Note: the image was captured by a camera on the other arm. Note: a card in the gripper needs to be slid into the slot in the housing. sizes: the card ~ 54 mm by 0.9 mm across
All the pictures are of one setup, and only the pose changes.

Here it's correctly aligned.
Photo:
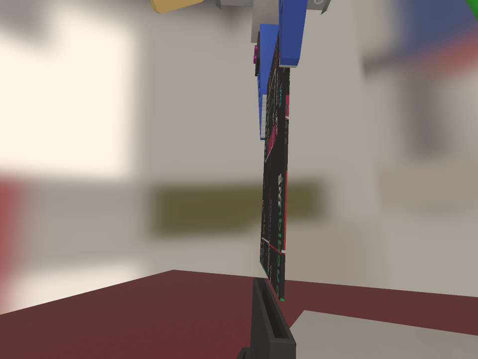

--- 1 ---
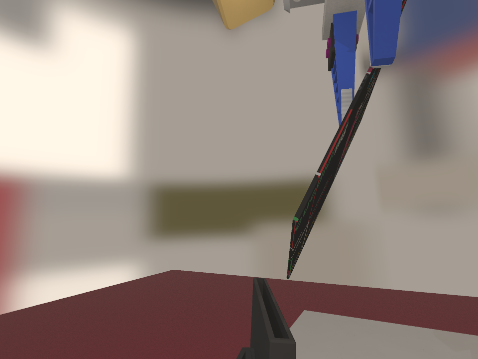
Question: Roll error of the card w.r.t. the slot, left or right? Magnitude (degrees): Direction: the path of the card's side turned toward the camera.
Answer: 15 degrees left

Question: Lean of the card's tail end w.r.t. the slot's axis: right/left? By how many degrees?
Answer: 24 degrees right

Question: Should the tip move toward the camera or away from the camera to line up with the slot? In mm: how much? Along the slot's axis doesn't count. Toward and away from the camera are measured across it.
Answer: 16.8 mm away

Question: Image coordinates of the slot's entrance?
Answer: (267, 297)

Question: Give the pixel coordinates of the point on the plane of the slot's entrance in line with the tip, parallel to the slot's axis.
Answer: (288, 319)

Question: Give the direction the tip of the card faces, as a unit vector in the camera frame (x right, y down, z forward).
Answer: [-0.51, 0.77, -0.40]

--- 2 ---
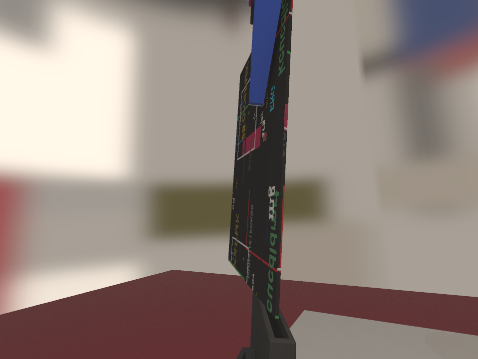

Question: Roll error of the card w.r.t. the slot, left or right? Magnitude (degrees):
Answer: 14 degrees right

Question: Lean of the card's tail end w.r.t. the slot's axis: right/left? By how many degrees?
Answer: 1 degree right

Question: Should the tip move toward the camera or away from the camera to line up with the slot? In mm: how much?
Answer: 0.7 mm away

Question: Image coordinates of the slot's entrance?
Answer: (267, 297)

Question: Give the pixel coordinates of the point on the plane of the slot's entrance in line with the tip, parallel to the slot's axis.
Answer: (244, 296)

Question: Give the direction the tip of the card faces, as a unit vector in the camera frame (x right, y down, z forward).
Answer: [-0.06, 0.99, -0.09]

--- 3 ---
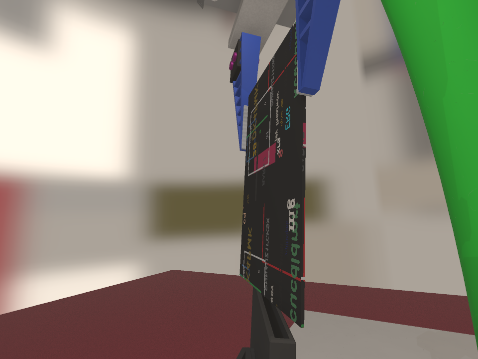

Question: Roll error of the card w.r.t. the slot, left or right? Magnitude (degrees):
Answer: 15 degrees right

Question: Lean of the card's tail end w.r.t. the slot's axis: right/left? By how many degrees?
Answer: 0 degrees

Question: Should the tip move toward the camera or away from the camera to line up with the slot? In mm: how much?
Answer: 1.7 mm toward

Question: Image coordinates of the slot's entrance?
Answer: (267, 297)

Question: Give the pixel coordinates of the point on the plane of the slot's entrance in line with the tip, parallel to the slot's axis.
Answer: (261, 295)

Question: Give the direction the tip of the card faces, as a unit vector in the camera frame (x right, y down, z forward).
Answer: [-0.05, 0.98, -0.17]

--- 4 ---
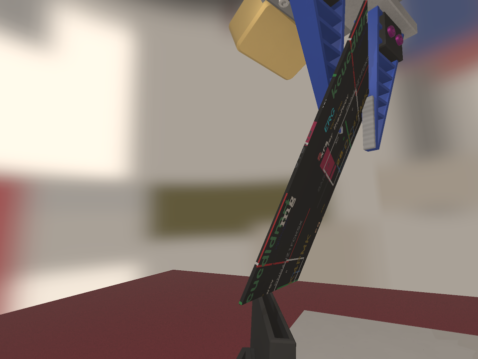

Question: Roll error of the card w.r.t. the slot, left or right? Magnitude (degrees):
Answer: 29 degrees left

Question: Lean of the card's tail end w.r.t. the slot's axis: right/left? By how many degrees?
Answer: 20 degrees right

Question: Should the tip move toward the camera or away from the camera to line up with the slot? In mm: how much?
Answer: 3.8 mm toward

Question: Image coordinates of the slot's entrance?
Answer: (267, 297)

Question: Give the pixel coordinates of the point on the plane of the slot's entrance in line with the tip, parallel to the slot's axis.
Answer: (275, 295)

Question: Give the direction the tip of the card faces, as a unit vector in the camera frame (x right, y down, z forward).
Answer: [-0.39, 0.92, -0.05]

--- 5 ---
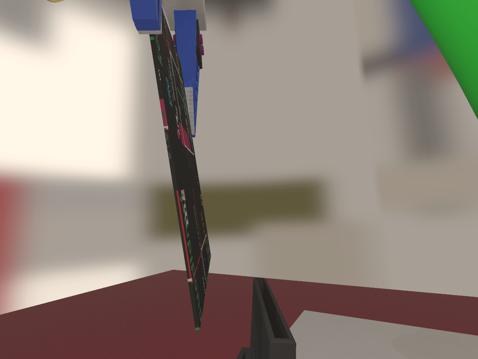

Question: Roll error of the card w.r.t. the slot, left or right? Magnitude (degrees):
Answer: 4 degrees right

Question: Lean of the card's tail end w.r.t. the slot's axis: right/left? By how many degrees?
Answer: 12 degrees left

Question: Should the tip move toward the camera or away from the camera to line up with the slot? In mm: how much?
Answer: 2.4 mm away

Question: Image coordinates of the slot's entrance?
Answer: (267, 297)

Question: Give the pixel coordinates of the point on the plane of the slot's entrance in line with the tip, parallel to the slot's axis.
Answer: (204, 296)

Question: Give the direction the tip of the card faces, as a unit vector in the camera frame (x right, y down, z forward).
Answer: [0.16, 0.99, -0.01]

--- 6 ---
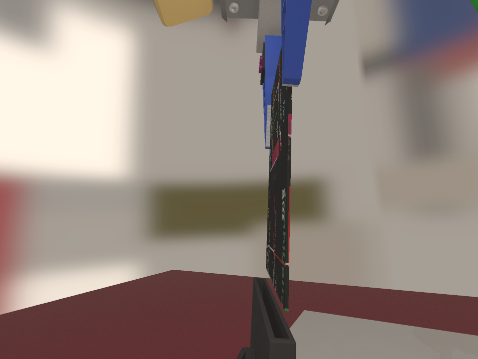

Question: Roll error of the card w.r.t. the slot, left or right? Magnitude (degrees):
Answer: 2 degrees left

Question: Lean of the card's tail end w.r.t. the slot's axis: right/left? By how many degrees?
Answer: 0 degrees

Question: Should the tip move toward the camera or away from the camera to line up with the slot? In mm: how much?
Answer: 4.3 mm toward

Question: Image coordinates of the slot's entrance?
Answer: (267, 297)

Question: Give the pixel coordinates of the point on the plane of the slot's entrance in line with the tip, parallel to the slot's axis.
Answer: (273, 294)

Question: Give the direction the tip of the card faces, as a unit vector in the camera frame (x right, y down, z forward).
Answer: [-0.05, 0.98, -0.17]

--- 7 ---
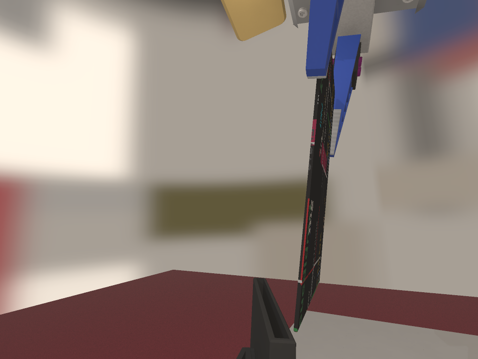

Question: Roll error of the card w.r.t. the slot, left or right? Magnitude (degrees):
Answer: 23 degrees left

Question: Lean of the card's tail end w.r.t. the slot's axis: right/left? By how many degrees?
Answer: 4 degrees right

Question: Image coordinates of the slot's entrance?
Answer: (267, 297)

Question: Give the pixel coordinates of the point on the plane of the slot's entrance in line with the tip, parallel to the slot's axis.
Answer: (310, 301)

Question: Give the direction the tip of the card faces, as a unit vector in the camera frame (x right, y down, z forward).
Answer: [-0.13, 0.98, -0.13]
